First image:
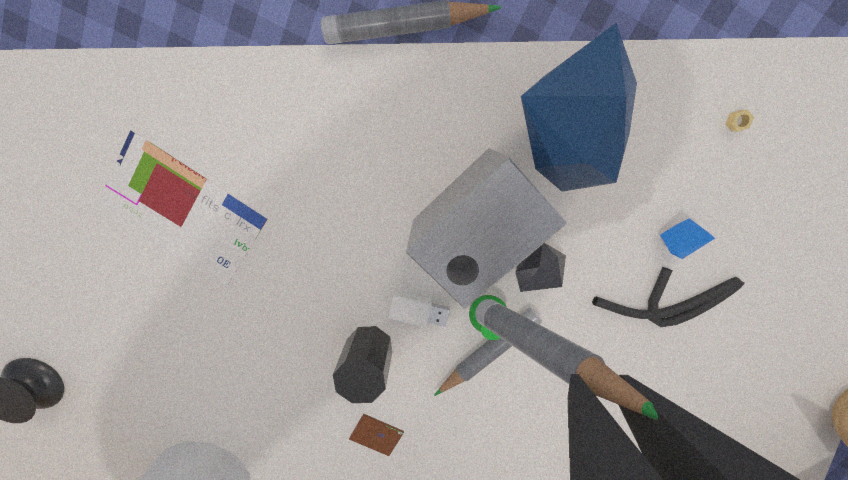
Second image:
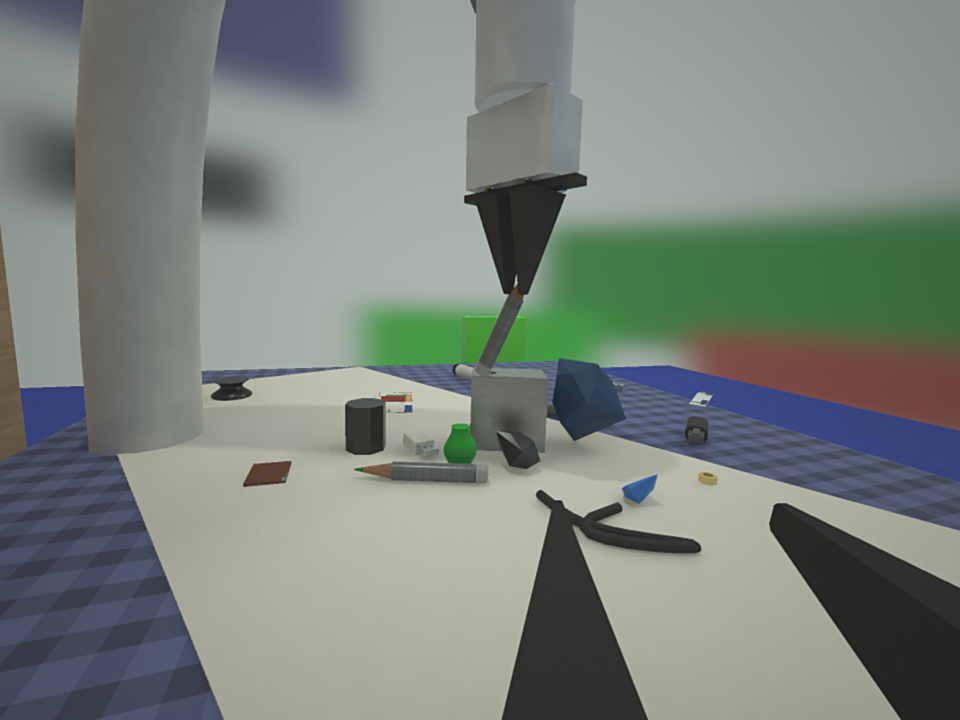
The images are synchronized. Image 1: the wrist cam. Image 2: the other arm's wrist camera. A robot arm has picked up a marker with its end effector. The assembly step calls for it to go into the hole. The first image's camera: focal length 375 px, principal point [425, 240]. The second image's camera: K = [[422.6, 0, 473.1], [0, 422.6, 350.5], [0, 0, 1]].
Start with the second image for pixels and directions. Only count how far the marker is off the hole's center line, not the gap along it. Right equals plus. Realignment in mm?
4.9 mm
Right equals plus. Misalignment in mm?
-4.9 mm
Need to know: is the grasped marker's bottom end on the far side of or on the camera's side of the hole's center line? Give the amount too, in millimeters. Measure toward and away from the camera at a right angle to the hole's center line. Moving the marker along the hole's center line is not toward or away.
20.8 mm to the camera's side
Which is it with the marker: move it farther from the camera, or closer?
Move it farther from the camera, 20.8 mm.
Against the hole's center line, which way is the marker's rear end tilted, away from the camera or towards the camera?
Towards
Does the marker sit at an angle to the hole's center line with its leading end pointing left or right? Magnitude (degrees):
22° left
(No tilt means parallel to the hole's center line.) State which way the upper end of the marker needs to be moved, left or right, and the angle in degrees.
Left, 22 degrees
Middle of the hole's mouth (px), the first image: [462, 270]
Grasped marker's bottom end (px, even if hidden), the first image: [486, 311]
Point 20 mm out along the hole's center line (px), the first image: [466, 290]
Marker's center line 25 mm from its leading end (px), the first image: [518, 330]
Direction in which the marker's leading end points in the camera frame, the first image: [-0.33, -0.11, 0.94]
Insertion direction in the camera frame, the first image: [0.02, -0.30, 0.95]
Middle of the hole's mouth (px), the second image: [487, 372]
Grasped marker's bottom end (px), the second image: [481, 373]
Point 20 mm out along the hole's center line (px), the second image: [488, 347]
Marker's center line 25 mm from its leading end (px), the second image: [494, 343]
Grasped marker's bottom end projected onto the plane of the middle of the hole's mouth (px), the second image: [481, 377]
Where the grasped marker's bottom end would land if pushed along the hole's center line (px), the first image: [485, 308]
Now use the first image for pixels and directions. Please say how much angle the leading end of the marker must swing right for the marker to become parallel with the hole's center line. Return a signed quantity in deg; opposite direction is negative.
+23
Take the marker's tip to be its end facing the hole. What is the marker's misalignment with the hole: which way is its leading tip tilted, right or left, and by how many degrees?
Left, 23 degrees
